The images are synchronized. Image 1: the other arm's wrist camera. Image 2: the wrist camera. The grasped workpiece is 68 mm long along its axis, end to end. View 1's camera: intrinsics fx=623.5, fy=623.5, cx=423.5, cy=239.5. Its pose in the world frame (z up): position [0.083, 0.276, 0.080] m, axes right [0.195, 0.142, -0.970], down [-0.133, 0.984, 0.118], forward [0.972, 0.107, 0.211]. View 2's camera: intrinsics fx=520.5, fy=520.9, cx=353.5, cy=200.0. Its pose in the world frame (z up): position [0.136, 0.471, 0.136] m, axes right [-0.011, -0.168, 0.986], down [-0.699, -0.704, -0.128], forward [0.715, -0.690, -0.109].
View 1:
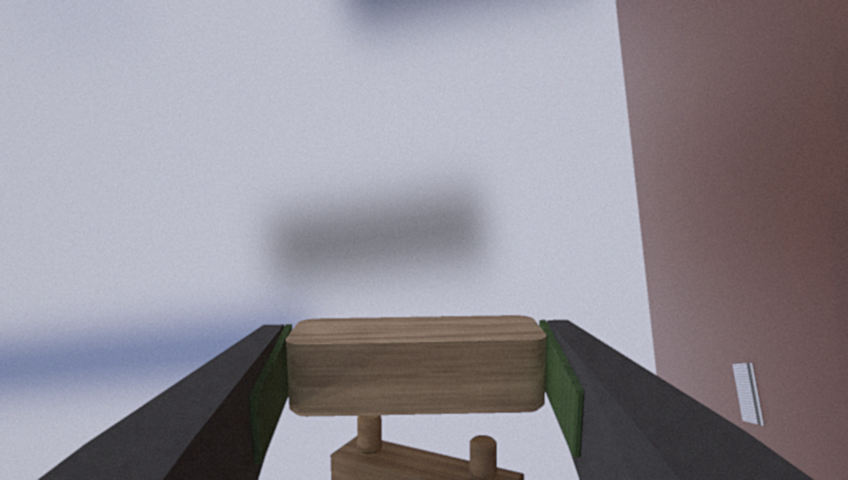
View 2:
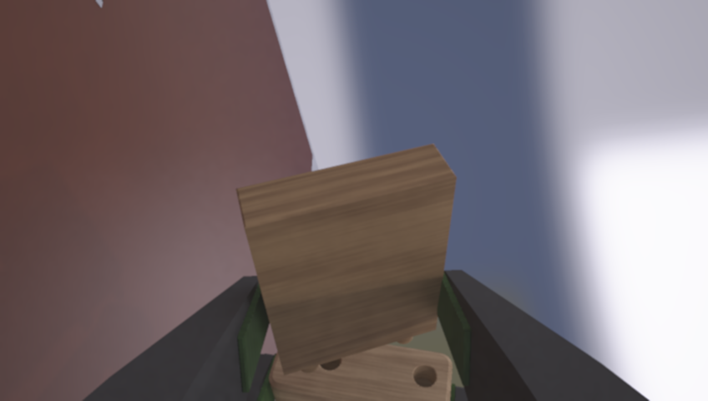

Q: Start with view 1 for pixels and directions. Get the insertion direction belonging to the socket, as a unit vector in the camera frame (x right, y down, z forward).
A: [-0.01, -0.99, -0.13]
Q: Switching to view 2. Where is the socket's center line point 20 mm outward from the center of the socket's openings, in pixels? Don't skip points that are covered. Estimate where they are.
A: (376, 332)
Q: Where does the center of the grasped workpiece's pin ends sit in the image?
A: (356, 350)
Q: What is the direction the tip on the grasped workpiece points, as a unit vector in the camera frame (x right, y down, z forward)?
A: [0.04, 0.71, 0.70]
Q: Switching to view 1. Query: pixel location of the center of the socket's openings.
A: (396, 396)
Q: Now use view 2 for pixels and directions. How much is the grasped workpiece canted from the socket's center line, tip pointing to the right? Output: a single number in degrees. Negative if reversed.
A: 0
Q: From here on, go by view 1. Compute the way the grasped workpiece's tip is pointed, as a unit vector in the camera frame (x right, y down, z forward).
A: [-0.01, -0.99, -0.13]
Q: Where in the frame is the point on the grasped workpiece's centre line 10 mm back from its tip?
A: (423, 468)
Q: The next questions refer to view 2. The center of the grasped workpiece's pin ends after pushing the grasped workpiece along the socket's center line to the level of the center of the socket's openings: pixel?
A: (357, 362)
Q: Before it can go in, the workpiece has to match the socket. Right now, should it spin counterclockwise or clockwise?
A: clockwise
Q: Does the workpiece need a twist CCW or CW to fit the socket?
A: It needs a 29° twist CW.
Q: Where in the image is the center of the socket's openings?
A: (376, 367)
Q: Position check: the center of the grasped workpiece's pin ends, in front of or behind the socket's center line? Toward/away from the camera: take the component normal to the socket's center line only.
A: Behind
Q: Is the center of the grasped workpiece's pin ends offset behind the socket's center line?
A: Yes
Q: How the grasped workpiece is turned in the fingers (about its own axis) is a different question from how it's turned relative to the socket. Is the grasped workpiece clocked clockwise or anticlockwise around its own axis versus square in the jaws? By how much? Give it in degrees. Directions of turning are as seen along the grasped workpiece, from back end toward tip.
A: Anticlockwise, 16°
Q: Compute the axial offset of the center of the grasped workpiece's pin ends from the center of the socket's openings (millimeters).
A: 7.5 mm
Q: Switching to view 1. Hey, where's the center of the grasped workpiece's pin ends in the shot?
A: (423, 426)
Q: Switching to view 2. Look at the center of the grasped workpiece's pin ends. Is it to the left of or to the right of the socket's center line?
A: Left
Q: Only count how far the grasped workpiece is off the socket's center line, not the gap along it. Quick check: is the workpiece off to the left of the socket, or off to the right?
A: It's off to the left.
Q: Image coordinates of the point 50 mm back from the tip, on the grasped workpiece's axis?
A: (349, 238)
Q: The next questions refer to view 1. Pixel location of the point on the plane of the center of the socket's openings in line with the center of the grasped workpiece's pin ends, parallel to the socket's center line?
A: (422, 395)
